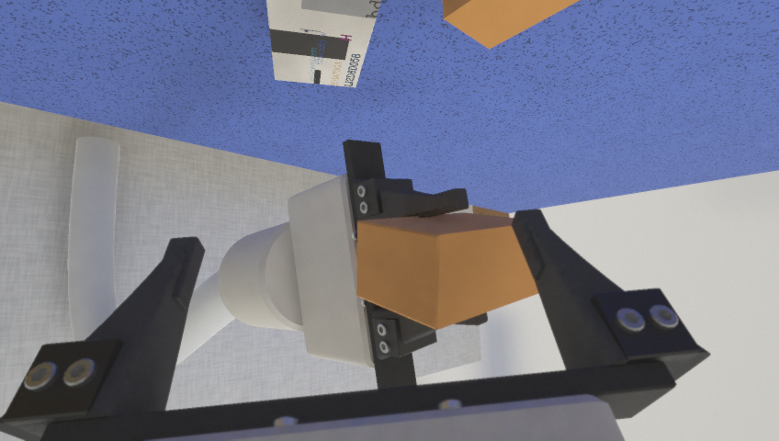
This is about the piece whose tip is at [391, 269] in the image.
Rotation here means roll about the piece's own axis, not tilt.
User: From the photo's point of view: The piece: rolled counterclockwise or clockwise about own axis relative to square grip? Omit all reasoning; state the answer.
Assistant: clockwise
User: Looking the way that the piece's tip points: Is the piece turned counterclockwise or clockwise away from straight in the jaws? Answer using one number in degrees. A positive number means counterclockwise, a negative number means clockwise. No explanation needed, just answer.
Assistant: 15
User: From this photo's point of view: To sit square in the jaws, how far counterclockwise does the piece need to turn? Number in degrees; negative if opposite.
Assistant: 15
